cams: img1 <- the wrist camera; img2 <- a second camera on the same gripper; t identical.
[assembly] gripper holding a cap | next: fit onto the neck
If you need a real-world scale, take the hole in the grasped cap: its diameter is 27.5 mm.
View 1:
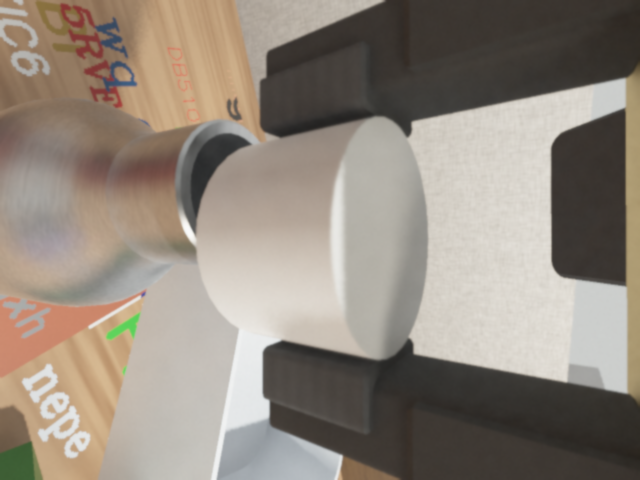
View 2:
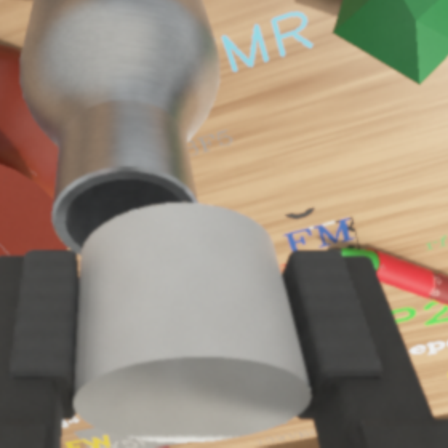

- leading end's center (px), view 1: (274, 239)
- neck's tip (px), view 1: (238, 194)
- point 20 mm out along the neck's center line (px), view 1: (339, 187)
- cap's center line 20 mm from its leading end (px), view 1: (385, 238)
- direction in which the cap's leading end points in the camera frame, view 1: [-0.83, 0.01, 0.56]
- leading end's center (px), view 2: (176, 259)
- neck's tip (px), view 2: (126, 221)
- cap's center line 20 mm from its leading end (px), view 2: (189, 394)
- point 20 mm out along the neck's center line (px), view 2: (130, 332)
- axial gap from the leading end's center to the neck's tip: 7.8 mm
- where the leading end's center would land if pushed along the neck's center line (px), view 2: (171, 220)
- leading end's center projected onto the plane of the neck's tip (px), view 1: (239, 238)

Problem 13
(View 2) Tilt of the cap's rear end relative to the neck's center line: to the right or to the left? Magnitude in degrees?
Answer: left, 1 degree

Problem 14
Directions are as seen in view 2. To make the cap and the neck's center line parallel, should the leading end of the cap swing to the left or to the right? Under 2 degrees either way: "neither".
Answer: neither

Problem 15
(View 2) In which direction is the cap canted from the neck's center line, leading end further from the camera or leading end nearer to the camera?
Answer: nearer

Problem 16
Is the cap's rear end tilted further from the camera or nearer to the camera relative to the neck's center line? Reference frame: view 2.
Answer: further
